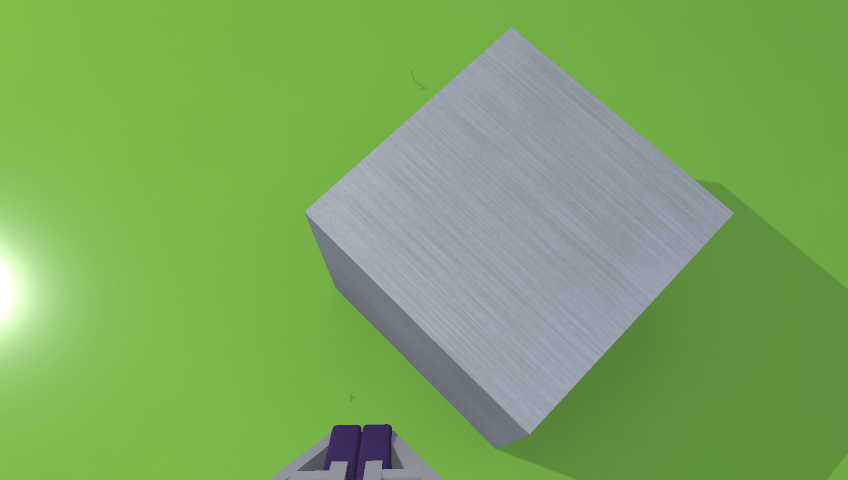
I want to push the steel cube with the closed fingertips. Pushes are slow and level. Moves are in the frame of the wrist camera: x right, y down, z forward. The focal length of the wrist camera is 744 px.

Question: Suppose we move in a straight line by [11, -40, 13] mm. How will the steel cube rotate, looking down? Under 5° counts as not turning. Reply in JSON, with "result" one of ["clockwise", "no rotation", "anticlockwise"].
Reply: {"result": "clockwise"}

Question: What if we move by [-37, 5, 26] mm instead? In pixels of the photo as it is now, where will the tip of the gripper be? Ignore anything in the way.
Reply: [206, 447]

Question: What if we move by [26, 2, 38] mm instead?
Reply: [481, 422]

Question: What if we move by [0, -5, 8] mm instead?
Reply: [366, 424]

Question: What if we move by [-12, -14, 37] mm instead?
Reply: [324, 354]

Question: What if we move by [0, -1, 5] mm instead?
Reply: [365, 445]

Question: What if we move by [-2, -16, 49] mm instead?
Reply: [371, 343]
